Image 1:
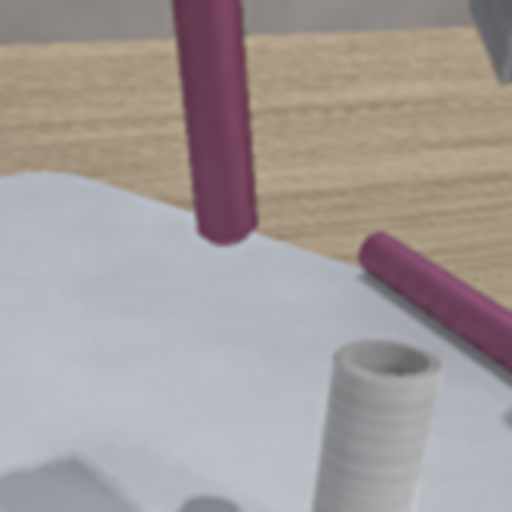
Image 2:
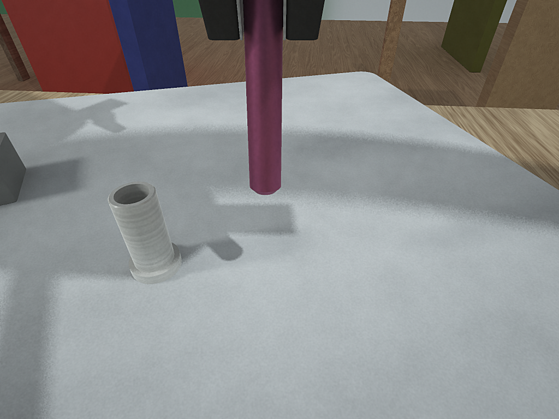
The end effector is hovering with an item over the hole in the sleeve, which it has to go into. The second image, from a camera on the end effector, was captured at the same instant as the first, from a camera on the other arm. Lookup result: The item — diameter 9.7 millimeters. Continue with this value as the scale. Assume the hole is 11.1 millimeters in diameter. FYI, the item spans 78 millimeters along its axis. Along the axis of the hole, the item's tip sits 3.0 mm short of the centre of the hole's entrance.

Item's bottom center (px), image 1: x=228, y=237
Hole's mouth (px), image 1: x=388, y=358
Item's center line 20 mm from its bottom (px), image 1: x=215, y=101
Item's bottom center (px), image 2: x=265, y=190
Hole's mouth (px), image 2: x=131, y=193
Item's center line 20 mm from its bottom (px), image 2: x=264, y=126
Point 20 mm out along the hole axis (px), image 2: x=111, y=137
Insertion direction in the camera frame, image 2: [0.00, 0.77, 0.63]
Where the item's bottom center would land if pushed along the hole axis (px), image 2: x=265, y=198
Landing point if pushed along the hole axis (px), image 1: x=226, y=257
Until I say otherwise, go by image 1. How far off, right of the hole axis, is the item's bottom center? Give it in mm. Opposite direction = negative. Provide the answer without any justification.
-24.9
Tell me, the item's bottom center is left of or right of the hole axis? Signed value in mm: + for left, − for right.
24.9
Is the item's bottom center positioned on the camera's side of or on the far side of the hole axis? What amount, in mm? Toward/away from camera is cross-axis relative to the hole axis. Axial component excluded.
35.6 mm to the far side
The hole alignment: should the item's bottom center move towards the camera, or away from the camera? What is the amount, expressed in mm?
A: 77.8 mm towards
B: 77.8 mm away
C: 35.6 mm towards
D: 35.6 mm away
C
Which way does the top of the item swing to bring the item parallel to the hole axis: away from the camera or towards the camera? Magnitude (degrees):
7.0 deg away
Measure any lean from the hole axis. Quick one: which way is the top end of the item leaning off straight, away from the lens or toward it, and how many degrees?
Toward the lens, 7.0°
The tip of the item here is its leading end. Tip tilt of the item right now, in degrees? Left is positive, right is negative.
-9.6°
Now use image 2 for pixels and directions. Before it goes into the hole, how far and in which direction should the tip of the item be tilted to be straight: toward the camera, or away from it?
11.2° away from the camera
